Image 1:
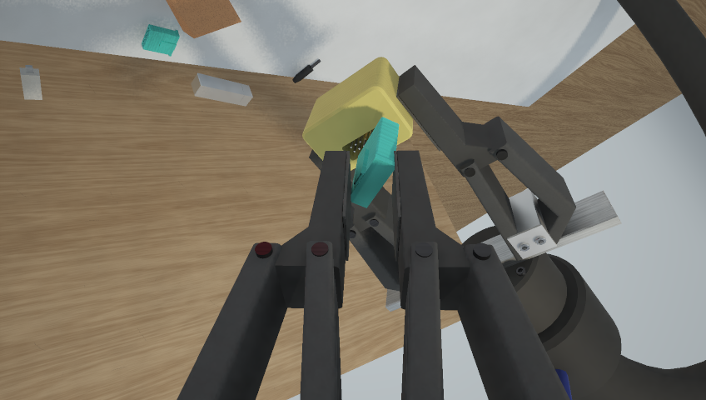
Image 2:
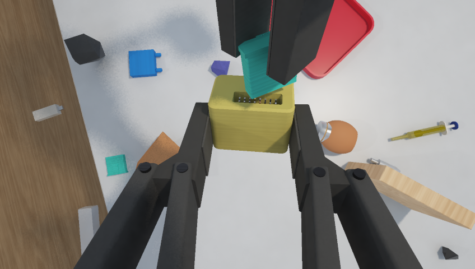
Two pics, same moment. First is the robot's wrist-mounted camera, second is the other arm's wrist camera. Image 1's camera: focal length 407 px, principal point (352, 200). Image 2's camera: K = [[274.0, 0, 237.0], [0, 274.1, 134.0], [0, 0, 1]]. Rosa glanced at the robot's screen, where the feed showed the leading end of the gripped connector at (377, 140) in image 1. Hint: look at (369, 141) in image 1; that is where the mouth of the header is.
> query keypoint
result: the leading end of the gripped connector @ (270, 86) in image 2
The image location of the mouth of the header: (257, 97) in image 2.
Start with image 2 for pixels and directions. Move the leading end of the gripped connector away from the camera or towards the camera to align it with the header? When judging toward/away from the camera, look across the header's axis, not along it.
towards
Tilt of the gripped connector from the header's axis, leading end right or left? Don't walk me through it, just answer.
right
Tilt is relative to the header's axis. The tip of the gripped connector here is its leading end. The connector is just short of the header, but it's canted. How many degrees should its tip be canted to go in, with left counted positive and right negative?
+6°
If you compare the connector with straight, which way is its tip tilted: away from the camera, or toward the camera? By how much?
Away from the camera, 5 degrees
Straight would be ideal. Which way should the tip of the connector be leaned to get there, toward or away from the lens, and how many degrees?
Toward the lens, 5°
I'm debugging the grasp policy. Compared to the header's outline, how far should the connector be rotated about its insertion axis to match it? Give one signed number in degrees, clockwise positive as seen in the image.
29°
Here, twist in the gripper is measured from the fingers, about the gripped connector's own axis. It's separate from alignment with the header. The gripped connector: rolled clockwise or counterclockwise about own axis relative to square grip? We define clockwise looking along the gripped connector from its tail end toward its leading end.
clockwise
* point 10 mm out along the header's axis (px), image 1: (366, 155)
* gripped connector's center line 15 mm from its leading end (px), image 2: (269, 58)
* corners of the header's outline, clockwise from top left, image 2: (234, 91), (282, 94), (282, 104), (232, 102)
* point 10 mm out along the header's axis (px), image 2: (258, 80)
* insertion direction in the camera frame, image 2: [0.02, 0.69, 0.73]
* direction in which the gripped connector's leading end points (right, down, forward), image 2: [0.13, 0.62, 0.77]
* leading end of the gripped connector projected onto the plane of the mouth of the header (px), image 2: (270, 96)
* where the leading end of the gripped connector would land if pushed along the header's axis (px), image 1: (378, 132)
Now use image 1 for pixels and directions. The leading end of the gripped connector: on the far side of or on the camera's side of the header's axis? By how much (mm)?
5.0 mm to the camera's side
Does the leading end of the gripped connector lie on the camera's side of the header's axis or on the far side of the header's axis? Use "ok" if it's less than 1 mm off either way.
camera's side
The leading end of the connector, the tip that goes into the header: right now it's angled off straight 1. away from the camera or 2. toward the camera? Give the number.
2
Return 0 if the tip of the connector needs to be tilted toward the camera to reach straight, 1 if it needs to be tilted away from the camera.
1
